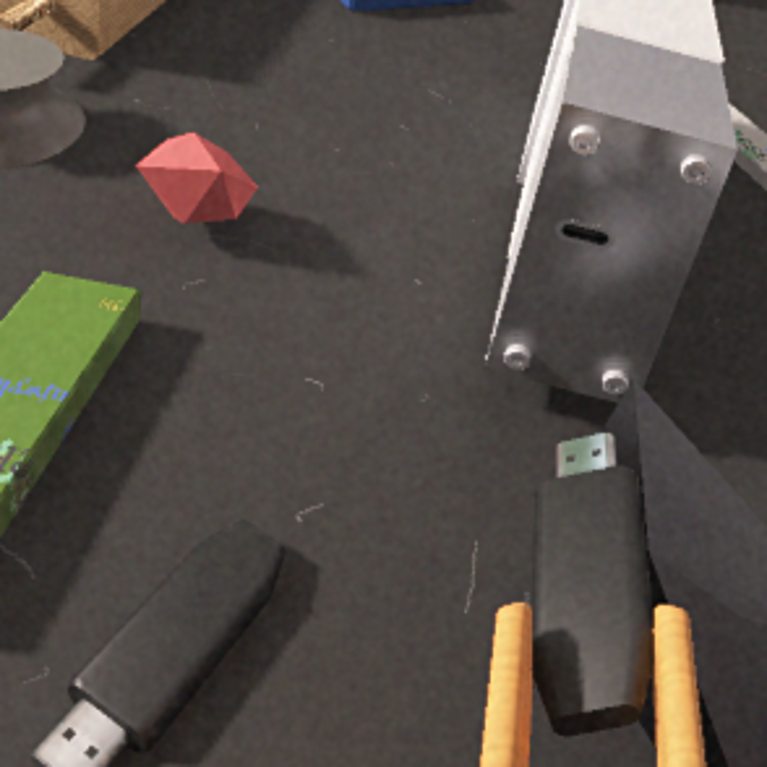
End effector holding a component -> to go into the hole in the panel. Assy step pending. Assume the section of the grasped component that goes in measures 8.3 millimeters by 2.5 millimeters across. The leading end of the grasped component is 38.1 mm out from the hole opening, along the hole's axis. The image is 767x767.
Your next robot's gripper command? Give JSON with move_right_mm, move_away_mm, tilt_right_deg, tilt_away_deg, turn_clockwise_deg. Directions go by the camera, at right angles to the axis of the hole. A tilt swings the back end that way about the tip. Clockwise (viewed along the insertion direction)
{"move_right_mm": -2.9, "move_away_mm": -6.8, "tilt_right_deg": -5, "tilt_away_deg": 3, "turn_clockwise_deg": 29}
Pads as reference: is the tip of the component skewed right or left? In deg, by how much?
2° left
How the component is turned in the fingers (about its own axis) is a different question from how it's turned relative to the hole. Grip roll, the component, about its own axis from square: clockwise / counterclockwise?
Counterclockwise
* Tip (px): (585, 442)
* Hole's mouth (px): (585, 234)
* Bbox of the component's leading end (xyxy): [556, 431, 614, 453]
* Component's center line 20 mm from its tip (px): (590, 579)
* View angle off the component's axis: 46°
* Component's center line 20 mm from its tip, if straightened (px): (574, 584)
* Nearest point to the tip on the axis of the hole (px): (567, 404)
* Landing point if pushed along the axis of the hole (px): (598, 266)
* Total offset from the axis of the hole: 7.4 mm
